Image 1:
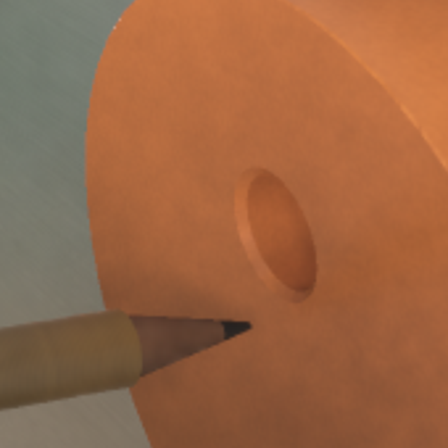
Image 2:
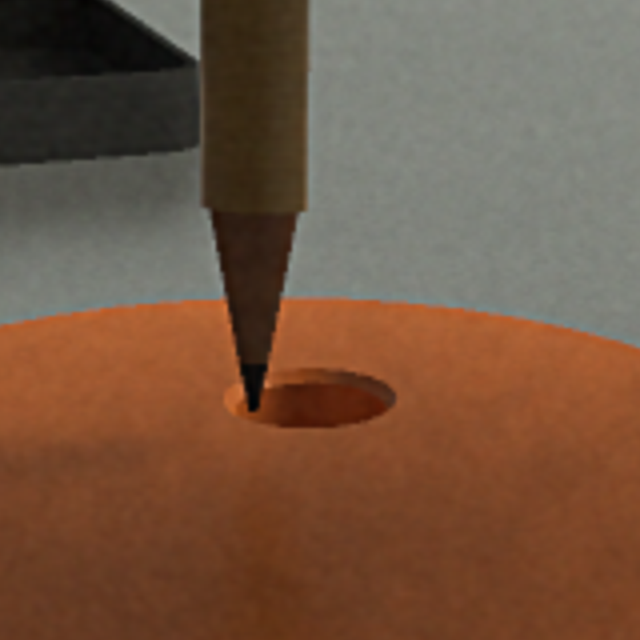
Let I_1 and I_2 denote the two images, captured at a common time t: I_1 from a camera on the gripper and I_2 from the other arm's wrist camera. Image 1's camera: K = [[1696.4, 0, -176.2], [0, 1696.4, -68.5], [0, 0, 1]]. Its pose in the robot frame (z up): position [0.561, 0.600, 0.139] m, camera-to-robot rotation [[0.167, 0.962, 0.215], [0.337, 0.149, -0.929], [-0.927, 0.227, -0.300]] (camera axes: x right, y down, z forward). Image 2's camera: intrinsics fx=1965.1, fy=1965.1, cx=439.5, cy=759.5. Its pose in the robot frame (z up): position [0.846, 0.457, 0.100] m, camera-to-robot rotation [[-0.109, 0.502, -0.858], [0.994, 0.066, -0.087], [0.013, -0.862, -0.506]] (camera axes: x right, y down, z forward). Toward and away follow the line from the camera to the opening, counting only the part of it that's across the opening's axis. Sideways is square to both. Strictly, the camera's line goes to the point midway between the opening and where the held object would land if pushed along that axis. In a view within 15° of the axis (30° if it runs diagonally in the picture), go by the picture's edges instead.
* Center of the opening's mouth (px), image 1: (274, 234)
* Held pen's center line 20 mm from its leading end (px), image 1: (115, 349)
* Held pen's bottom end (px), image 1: (249, 325)
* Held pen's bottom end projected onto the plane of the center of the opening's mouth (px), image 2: (254, 441)
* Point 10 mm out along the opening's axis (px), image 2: (308, 302)
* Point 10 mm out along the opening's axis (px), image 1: (207, 256)

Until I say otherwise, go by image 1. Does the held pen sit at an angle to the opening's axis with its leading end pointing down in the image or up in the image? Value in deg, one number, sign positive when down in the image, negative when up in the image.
8
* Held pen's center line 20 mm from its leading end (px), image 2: (254, 196)
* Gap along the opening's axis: 3 mm
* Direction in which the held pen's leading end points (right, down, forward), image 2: [-0.04, 0.93, 0.36]
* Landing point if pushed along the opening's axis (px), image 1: (270, 318)

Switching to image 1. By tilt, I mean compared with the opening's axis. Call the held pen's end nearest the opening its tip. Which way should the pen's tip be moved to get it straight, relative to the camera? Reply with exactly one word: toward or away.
toward
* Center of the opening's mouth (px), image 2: (310, 397)

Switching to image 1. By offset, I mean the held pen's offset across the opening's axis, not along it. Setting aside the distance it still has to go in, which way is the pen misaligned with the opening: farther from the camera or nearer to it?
Farther
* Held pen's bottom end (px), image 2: (253, 410)

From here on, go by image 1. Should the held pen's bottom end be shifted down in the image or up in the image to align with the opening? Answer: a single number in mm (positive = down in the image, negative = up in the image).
-10

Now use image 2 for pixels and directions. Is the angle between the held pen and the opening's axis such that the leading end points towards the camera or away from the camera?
Towards

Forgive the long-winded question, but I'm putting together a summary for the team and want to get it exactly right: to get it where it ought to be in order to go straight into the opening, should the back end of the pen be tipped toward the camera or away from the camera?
Toward

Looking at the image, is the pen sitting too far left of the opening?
Yes
